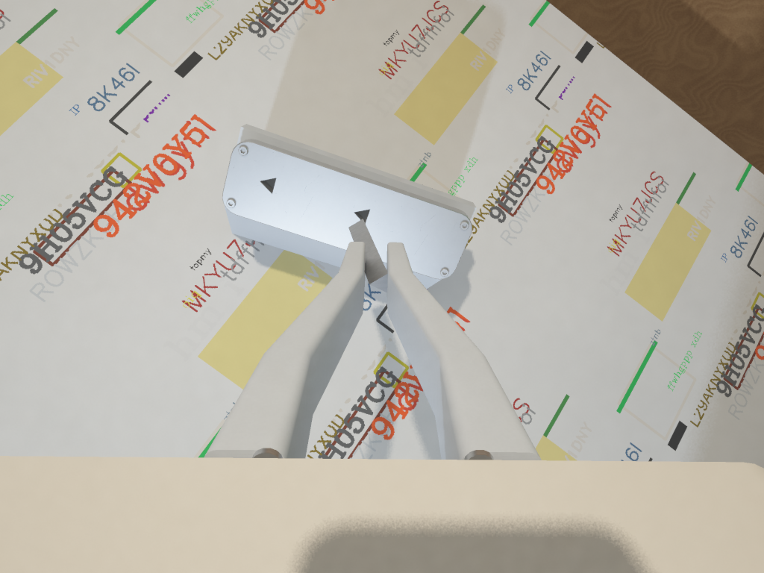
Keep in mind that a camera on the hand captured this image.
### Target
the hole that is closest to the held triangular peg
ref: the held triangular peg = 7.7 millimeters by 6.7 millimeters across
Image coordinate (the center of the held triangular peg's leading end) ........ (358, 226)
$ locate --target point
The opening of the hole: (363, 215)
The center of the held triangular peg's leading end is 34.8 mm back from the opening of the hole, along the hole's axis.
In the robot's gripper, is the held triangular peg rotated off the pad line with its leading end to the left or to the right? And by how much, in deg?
Left, 10 degrees
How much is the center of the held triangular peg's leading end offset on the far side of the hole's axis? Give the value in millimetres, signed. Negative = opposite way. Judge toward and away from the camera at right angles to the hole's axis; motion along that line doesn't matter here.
-4.4
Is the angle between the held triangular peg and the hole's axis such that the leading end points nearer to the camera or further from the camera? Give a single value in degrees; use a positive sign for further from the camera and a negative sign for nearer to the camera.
-1
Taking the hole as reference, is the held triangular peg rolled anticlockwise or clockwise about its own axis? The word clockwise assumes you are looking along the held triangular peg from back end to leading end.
Anticlockwise
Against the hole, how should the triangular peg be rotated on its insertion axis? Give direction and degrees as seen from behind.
Clockwise 18°
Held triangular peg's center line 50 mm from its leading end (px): (376, 272)
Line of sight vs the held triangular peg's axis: 21 degrees
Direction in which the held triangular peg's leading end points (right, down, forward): [-0.18, -0.44, 0.88]
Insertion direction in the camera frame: [-0.01, -0.41, 0.91]
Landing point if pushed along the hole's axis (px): (360, 206)
